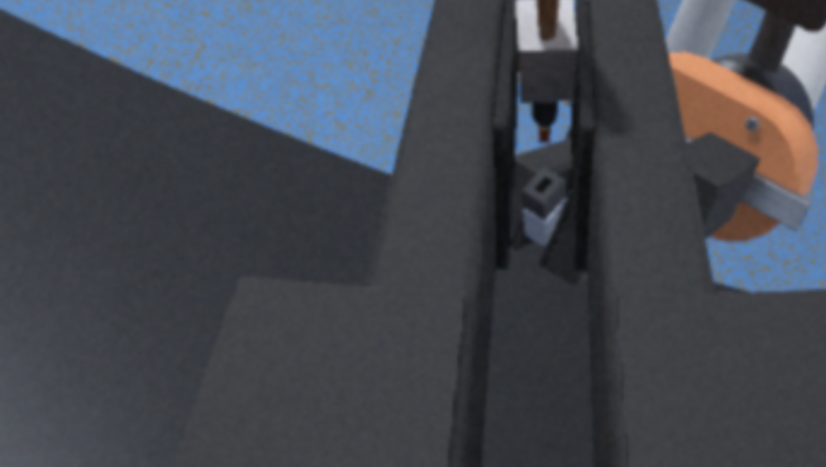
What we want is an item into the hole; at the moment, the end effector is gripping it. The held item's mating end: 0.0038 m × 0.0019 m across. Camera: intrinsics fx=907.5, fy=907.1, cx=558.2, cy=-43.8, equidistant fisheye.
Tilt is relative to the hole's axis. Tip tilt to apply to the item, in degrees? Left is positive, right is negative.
-2°
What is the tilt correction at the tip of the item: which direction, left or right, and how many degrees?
Right, 2°
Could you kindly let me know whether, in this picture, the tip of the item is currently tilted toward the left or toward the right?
The tip is tilted toward the left.
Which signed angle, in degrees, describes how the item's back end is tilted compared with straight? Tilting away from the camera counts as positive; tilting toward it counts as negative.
-5°
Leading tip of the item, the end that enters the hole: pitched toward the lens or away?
Away
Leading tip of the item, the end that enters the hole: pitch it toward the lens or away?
Toward the lens
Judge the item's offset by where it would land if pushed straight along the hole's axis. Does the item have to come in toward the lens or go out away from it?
out
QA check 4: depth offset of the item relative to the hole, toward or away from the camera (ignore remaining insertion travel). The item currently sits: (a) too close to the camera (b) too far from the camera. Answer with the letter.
a
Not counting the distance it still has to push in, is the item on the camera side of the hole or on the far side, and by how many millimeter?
On the camera side, 29.7 mm.
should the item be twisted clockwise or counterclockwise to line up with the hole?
clockwise
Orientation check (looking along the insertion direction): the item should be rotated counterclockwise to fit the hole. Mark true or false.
False
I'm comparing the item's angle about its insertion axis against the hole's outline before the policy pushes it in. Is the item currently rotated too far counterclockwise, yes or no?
Yes.
